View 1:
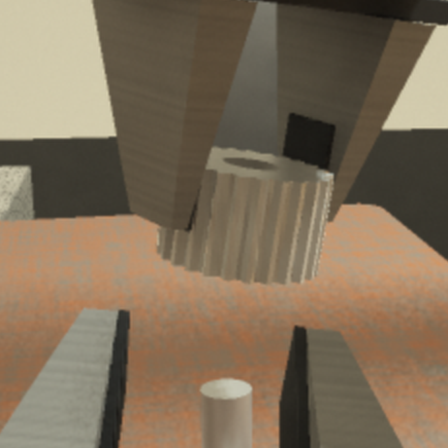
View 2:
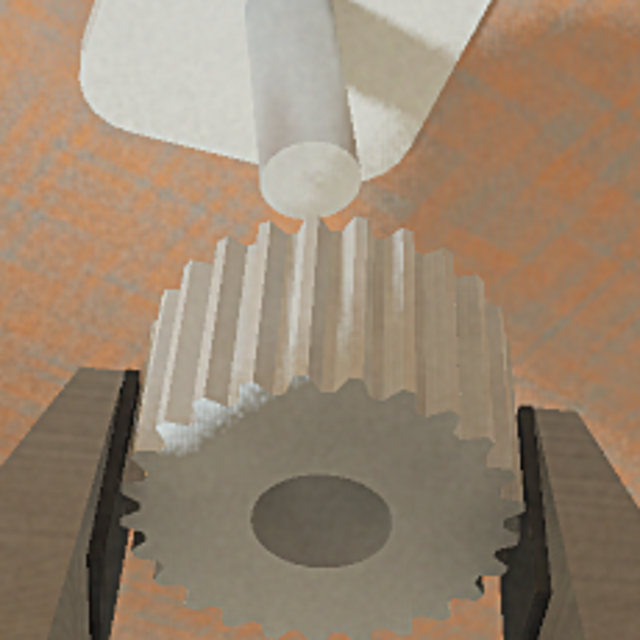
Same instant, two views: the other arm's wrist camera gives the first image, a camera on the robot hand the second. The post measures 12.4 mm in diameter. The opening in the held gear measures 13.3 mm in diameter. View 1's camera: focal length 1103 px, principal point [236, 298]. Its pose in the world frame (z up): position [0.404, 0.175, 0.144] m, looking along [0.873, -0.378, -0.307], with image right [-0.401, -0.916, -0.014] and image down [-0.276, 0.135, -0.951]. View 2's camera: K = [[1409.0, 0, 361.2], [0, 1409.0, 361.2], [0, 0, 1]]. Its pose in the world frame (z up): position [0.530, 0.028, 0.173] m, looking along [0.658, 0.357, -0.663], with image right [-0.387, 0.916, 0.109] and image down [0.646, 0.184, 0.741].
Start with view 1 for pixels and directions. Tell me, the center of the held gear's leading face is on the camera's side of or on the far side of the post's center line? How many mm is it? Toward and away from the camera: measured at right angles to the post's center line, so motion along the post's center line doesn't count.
Camera's side, 2.0 mm

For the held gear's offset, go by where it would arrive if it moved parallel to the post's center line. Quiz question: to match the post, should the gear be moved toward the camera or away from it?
Away from it

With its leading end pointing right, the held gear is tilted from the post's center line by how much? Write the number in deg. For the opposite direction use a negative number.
-9

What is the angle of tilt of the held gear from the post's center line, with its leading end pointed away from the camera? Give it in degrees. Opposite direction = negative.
-1

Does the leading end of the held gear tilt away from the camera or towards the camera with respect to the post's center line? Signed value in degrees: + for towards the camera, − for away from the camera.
1
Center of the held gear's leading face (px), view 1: [236, 260]
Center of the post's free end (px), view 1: [226, 388]
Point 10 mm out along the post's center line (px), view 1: [225, 349]
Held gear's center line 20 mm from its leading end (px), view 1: [249, 174]
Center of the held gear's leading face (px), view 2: [330, 359]
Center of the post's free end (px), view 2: [310, 181]
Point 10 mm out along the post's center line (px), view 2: [318, 237]
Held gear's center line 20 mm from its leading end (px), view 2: [322, 502]
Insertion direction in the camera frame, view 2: [-0.11, -0.74, 0.66]
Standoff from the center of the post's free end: 32.6 mm
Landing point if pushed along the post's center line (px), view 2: [304, 159]
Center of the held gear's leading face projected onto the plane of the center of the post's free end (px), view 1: [238, 391]
